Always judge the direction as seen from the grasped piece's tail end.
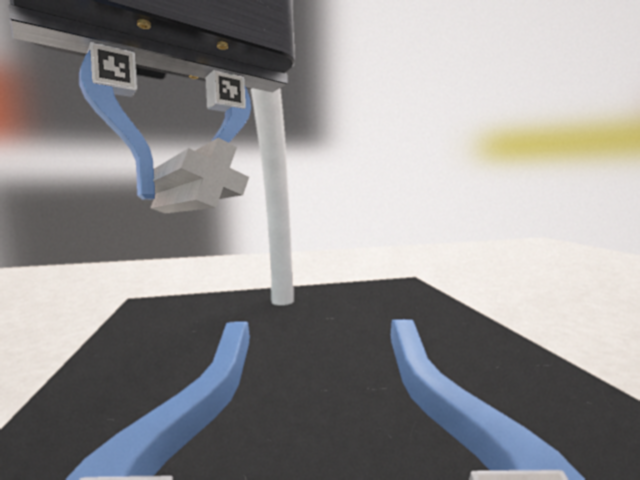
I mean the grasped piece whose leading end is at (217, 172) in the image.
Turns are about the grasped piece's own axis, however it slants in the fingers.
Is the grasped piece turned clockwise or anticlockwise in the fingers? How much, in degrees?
22° anticlockwise
